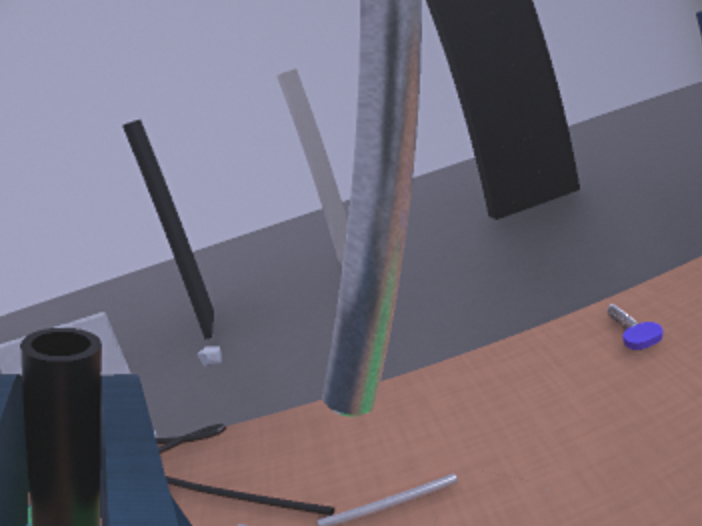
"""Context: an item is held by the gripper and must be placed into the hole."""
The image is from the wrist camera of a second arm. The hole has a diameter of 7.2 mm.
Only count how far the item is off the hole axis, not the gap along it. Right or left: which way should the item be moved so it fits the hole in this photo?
left
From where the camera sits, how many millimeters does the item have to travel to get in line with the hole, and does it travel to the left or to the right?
32.0 mm, to the left
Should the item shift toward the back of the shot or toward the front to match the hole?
Toward the back
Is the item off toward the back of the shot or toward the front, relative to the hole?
Toward the front
